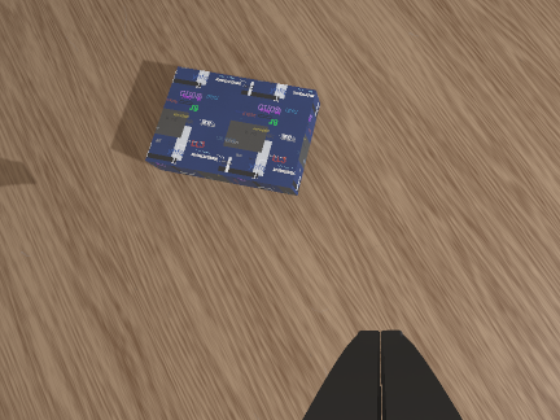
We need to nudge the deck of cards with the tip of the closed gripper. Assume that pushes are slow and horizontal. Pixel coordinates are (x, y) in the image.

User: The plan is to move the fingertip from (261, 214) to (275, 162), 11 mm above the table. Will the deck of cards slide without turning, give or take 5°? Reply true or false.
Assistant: false
